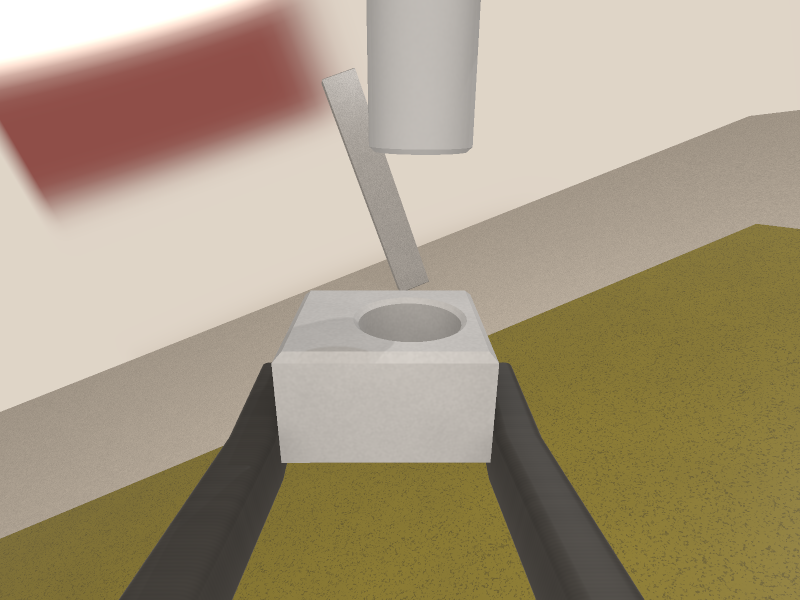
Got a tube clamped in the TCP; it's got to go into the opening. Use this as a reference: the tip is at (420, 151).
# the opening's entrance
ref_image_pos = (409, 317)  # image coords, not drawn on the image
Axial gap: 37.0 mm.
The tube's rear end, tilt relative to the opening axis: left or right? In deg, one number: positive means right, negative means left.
0

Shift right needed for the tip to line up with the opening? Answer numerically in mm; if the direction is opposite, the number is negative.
-1.7

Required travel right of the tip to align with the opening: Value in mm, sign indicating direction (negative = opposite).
-1.7

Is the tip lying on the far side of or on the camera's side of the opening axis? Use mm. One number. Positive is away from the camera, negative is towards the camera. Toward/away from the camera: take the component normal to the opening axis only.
-1.0

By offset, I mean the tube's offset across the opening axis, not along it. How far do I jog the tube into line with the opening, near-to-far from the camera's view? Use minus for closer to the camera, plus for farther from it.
+1.0 mm
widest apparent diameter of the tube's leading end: 93 px
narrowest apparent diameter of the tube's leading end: 6 px
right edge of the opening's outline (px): (461, 318)
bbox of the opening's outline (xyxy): [358, 299, 461, 339]
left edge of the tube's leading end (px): (374, 151)
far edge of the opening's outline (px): (410, 299)
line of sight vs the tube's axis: 86°
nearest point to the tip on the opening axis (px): (412, 150)
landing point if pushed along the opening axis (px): (417, 319)
